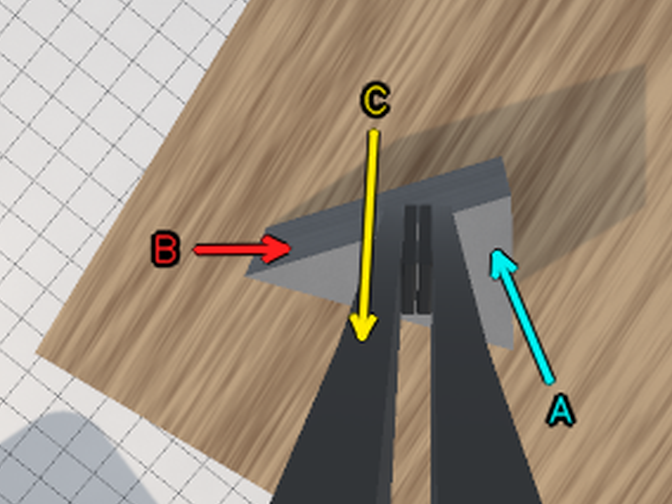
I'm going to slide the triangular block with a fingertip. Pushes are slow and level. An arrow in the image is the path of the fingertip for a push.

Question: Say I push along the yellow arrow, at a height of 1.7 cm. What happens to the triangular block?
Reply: It slides, and turns counterclockwise by about 50° (seen from above).
